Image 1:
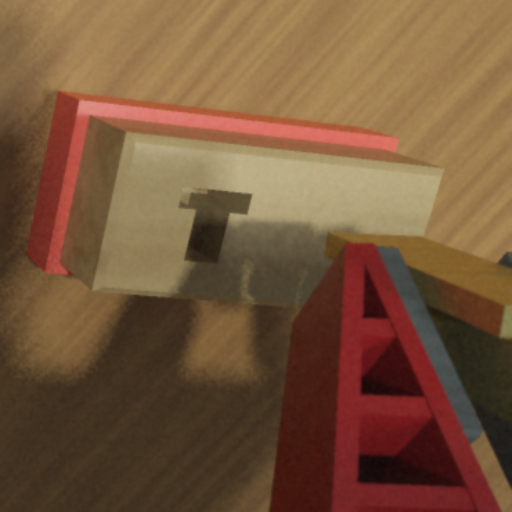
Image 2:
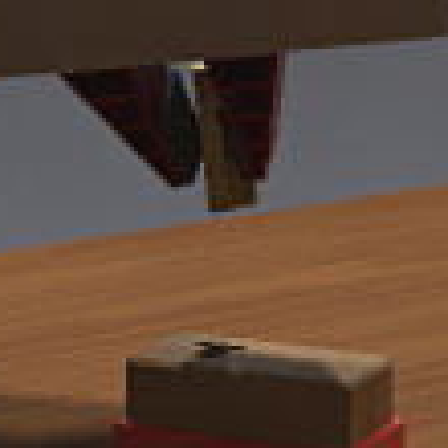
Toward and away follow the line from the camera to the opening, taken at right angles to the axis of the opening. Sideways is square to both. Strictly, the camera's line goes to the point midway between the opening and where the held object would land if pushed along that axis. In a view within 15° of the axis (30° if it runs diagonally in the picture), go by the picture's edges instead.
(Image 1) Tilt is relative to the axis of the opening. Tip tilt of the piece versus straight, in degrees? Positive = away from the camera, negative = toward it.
+10°
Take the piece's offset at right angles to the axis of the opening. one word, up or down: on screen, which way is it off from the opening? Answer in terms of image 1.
up
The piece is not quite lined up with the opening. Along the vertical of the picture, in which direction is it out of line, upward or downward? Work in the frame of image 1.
Upward
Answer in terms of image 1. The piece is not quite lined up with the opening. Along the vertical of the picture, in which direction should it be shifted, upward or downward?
Downward
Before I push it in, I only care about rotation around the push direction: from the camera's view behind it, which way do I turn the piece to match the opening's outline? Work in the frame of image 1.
Clockwise
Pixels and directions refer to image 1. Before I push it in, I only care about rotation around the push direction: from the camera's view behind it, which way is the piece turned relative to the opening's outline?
Counterclockwise
